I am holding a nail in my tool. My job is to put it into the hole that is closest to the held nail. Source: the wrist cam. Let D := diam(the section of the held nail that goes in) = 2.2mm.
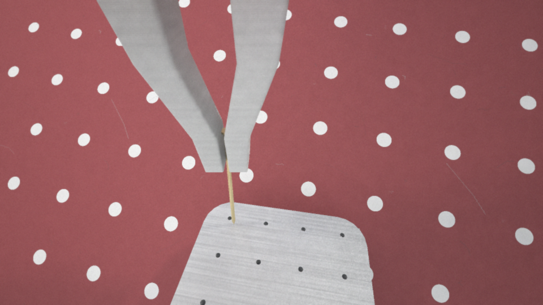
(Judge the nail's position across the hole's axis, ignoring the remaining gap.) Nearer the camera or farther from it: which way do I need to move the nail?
Farther from it.
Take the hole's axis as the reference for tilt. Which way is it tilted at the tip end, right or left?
left
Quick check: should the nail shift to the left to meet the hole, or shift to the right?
It should shift to the left.
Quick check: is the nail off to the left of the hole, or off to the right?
It's off to the right.
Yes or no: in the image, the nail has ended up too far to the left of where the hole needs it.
No
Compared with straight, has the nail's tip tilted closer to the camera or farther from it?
Closer to the camera.
